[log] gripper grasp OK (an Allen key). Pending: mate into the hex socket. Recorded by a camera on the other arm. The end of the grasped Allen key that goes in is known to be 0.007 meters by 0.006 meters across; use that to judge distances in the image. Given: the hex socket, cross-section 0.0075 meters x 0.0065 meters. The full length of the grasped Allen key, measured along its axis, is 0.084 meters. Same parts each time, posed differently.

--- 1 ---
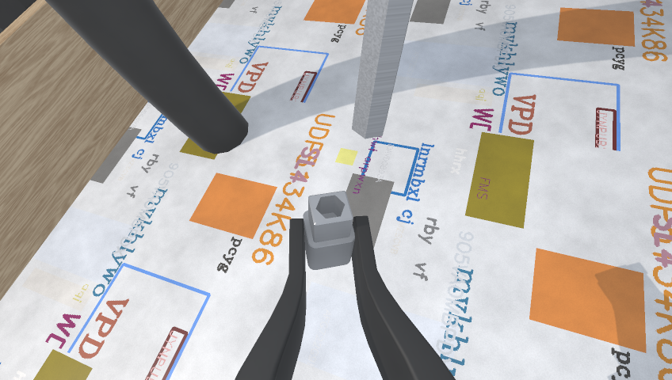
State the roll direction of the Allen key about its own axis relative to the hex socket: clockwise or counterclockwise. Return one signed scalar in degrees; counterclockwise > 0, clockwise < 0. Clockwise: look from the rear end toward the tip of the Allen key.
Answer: 3

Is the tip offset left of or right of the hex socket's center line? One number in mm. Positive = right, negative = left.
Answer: 6.0

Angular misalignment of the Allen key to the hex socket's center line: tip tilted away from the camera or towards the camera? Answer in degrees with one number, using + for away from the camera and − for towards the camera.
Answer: 0
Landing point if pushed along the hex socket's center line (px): x=355, y=202
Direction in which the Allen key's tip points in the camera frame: [-0.05, 0.58, 0.81]
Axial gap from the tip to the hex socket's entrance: 26.3 mm

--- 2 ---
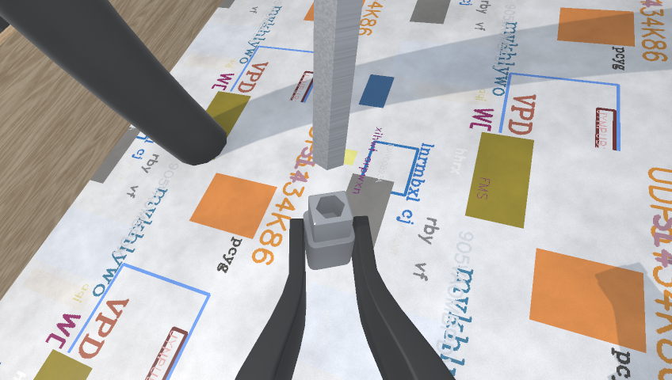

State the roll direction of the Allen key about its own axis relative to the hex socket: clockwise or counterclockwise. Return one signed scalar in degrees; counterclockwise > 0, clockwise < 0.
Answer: 12

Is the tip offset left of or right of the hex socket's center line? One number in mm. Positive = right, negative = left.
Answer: -1.1

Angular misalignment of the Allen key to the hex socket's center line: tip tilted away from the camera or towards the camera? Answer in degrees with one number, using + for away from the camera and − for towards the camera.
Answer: 0
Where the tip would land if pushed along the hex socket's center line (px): x=325, y=216
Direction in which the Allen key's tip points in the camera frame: [-0.06, 0.58, 0.81]
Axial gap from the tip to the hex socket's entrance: 22.1 mm

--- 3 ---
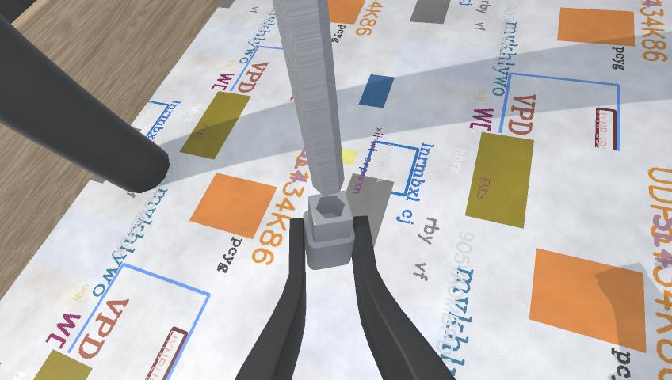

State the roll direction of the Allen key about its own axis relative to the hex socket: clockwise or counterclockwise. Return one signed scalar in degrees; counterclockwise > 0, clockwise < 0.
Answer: 0

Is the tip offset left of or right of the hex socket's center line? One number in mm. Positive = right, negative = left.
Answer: -0.8

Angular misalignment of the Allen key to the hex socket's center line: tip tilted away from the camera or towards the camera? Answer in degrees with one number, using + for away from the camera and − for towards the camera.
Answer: 1
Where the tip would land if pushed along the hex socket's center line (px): x=326, y=215
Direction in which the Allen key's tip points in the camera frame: [0.07, 0.57, 0.82]
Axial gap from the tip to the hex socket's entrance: 13.1 mm

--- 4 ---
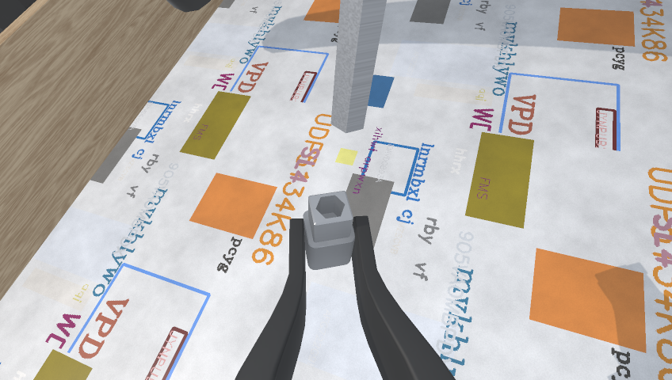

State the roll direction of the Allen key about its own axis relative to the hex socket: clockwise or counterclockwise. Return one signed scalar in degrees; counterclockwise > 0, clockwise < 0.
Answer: 10

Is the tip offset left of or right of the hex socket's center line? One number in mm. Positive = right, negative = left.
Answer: 1.9

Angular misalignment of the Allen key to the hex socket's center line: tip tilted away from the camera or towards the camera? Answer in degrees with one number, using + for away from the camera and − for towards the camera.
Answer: 1
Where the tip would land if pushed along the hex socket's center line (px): x=338, y=205
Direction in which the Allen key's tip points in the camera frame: [-0.07, 0.57, 0.82]
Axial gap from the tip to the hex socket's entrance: 28.9 mm

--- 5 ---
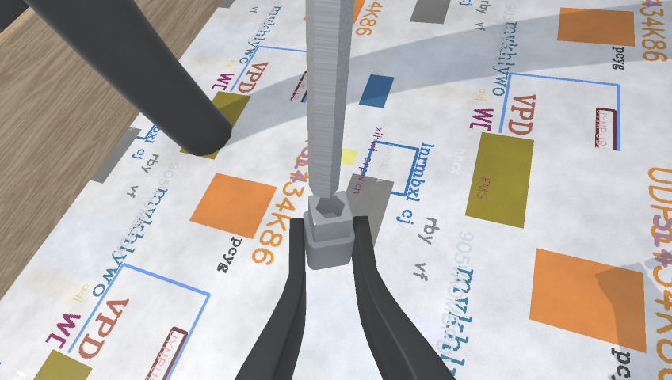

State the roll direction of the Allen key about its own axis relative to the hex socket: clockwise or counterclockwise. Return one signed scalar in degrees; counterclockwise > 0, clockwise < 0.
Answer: -19

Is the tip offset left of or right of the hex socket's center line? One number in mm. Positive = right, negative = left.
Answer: -2.0

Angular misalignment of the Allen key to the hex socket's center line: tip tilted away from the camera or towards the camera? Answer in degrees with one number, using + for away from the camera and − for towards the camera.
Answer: -3
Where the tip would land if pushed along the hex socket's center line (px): x=322, y=207
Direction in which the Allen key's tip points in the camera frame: [-0.05, 0.62, 0.78]
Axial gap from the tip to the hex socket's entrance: 8.2 mm
